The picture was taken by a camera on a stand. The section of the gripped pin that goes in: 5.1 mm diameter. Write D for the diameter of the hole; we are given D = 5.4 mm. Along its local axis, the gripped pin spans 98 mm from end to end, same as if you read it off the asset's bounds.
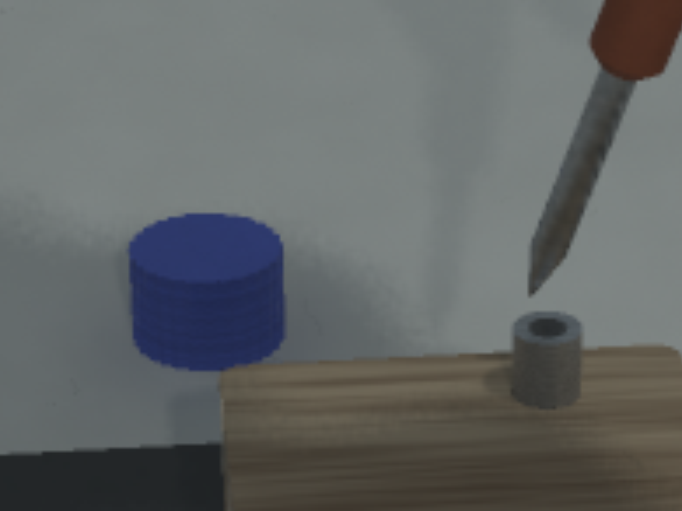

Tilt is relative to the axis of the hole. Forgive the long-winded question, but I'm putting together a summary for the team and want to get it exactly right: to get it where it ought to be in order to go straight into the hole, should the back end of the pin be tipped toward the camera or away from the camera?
Away
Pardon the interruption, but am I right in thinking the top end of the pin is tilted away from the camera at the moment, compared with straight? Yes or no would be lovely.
No
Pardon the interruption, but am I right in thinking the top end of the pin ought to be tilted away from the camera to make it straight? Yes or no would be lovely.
Yes
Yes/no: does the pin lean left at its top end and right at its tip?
no
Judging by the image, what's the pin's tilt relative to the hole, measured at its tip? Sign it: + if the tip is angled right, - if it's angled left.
-18°
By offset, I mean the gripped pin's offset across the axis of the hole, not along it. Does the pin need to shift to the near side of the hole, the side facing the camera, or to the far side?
near
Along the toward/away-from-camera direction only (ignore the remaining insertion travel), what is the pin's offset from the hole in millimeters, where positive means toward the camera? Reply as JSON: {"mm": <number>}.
{"mm": -6.3}
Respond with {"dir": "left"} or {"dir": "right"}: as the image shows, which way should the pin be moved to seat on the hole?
{"dir": "right"}
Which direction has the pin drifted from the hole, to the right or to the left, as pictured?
It has drifted to the left.
